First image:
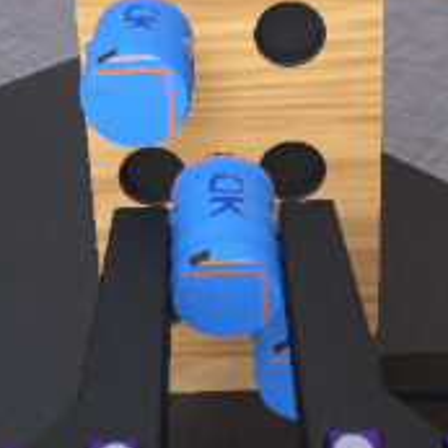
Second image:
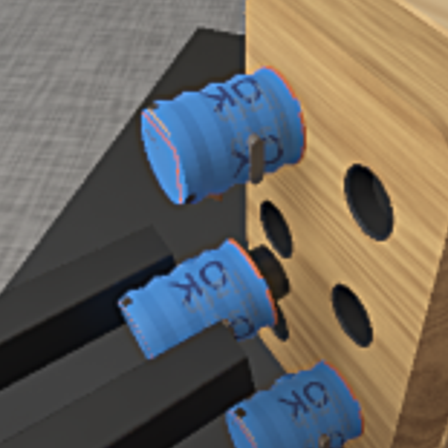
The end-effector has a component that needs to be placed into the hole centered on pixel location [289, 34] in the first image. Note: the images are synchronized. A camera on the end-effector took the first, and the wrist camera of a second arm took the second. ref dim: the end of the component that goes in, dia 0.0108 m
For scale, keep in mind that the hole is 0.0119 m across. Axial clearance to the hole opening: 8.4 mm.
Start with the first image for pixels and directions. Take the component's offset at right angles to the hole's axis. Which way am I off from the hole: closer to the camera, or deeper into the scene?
Deeper into the scene.
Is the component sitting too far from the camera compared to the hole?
Yes
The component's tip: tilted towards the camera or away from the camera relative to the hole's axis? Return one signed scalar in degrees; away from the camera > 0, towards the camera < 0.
-7.6
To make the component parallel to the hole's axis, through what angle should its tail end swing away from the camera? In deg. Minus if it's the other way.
-7.6
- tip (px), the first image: (222, 175)
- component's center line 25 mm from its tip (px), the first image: (226, 283)
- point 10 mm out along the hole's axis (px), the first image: (295, 58)
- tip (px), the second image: (275, 269)
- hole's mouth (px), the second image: (368, 203)
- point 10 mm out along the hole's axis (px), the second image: (315, 225)
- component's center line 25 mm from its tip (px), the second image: (156, 334)
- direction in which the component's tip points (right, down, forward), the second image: [0.85, -0.47, 0.25]
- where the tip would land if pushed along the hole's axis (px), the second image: (313, 252)
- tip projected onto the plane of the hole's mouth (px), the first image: (221, 150)
